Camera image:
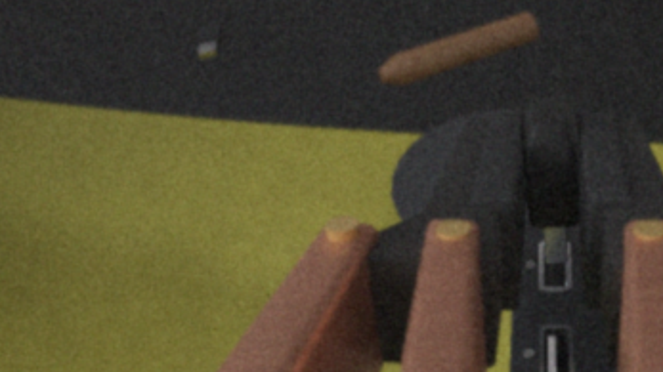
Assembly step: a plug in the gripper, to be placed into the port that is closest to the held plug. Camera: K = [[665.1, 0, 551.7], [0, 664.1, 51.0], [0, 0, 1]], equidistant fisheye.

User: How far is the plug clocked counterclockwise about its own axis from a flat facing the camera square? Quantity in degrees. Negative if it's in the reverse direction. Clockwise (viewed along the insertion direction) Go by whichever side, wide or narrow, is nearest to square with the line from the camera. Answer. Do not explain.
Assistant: -2

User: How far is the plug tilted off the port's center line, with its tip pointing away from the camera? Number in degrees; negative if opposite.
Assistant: -2

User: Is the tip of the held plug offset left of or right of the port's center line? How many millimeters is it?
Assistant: Right, 0.5 mm

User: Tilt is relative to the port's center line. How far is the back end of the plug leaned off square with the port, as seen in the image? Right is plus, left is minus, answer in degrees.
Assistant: -2°

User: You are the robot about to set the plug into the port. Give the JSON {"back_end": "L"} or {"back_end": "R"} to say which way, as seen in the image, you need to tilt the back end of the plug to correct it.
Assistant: {"back_end": "R"}

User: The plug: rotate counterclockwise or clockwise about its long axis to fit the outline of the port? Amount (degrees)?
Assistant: Counterclockwise, 1°

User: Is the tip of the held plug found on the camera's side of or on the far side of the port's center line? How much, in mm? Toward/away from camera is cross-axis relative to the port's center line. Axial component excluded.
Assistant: Far side, 1.0 mm

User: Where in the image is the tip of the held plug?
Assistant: [557, 243]

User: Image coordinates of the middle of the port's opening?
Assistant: [554, 264]

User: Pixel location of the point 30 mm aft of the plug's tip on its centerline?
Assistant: [549, 130]

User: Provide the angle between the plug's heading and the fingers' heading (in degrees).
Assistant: 76°

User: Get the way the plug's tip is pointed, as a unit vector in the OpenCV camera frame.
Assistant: [0.05, 0.88, 0.48]

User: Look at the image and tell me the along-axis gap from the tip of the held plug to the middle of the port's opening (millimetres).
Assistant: 6.0 mm

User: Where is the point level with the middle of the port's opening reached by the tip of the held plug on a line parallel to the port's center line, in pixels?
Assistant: [557, 261]

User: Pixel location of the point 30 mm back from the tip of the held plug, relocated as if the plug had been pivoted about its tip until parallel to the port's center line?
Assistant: [556, 134]
